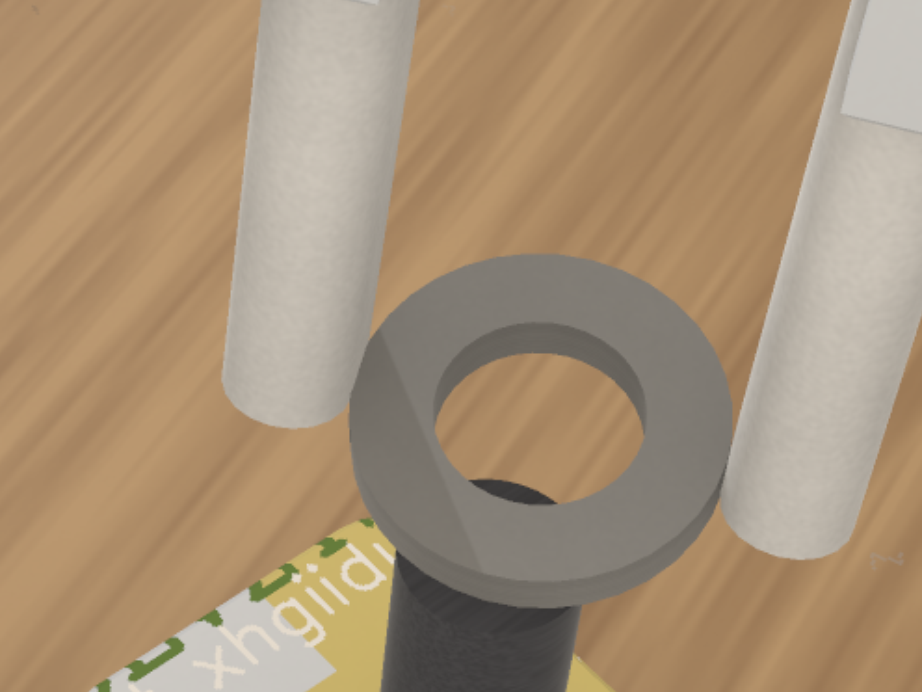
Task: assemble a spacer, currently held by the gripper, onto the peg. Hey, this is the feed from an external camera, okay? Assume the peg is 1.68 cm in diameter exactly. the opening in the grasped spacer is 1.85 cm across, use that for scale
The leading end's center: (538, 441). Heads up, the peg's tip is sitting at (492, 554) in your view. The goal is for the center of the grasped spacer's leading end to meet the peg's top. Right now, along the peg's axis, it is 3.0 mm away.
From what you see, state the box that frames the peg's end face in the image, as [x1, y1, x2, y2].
[396, 479, 588, 633]

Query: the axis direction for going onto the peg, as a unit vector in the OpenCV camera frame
[-0.02, 0.67, 0.74]

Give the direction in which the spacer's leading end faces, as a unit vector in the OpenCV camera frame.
[0.07, 0.55, 0.83]

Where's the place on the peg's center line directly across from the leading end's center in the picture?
(495, 533)

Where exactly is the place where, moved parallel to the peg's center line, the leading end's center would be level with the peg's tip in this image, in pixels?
(535, 463)

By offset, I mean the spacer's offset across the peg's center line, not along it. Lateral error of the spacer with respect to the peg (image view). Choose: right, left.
Right

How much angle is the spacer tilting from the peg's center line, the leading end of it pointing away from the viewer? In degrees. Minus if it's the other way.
10

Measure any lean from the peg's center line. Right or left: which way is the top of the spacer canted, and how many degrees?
Left, 4 degrees

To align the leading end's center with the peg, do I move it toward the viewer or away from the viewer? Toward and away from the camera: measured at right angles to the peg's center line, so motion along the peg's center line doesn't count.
toward

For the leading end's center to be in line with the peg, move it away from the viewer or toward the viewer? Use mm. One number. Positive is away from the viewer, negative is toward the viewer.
-10.9

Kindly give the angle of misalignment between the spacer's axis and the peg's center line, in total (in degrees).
10°
